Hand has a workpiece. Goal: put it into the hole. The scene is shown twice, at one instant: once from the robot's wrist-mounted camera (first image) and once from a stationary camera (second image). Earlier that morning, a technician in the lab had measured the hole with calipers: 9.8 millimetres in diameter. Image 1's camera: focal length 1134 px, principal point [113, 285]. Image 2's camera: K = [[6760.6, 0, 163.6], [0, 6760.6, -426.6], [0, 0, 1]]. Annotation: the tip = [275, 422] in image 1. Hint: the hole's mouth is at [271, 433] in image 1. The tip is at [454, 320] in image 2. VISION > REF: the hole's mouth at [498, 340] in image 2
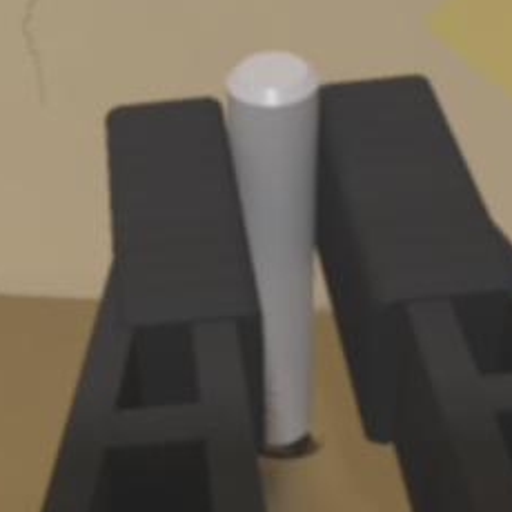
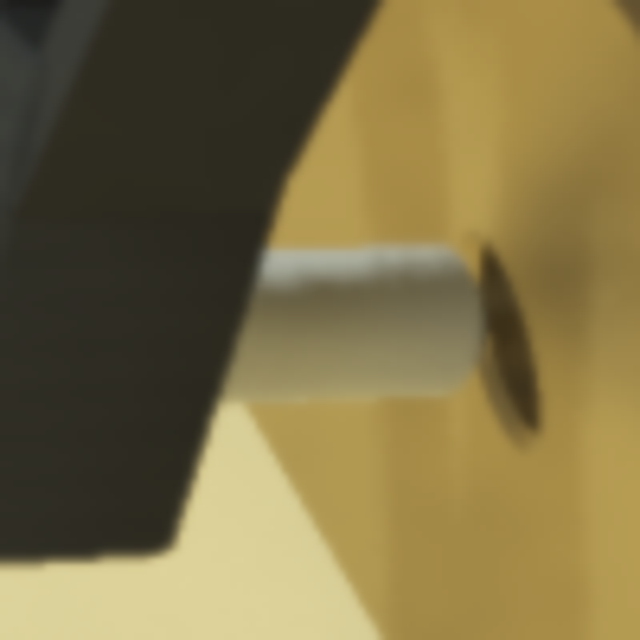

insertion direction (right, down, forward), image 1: [-0.07, 0.93, 0.35]

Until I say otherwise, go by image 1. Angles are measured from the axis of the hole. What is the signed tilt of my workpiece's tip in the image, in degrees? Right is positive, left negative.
5°

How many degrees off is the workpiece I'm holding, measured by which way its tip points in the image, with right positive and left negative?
5°
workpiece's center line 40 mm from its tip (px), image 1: [272, 98]
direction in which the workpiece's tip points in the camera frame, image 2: [0.84, 0.03, 0.54]
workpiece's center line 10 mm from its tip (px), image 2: [286, 326]
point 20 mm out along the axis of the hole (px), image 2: [117, 443]
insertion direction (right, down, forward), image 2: [0.95, -0.22, 0.24]

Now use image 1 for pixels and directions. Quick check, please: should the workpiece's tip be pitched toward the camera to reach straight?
Yes

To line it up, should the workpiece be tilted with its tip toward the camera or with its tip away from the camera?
Tilt it 23° with its tip toward the camera.
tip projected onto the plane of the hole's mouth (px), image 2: [498, 308]
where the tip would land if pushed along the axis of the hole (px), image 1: [272, 442]

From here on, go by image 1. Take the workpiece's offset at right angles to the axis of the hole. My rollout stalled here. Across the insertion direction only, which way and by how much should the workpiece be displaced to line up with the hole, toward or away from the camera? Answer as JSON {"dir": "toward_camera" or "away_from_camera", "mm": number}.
{"dir": "away_from_camera", "mm": 2.2}

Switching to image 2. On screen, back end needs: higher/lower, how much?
Lower, 10°
